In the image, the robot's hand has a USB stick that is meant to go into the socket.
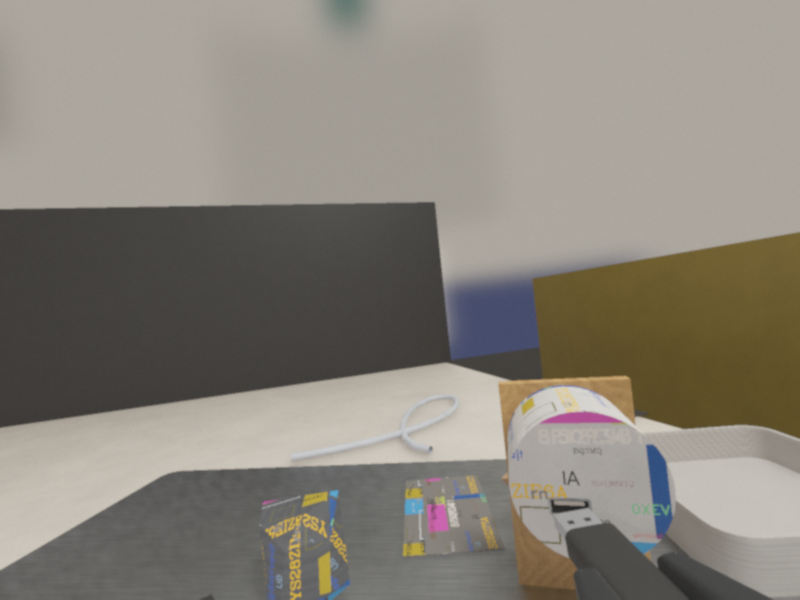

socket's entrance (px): [569, 507]
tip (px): [571, 517]
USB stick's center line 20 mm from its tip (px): [606, 559]
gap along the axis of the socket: 8.6 mm
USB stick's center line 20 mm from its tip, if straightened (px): [584, 559]
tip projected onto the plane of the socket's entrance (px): [567, 503]
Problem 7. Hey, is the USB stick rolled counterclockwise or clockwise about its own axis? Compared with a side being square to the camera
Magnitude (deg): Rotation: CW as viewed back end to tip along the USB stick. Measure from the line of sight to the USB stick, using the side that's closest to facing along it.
30° clockwise
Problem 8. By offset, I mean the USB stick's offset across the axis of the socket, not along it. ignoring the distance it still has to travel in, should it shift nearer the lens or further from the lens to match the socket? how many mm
further from the lens, 1.2 mm
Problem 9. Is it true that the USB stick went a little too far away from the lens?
No
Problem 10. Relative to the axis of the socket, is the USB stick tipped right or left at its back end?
right
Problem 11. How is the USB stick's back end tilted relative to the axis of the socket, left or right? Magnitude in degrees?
16° right
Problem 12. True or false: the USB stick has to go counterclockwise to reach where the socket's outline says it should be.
False.
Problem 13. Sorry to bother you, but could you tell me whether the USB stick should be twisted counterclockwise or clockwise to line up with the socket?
Clockwise
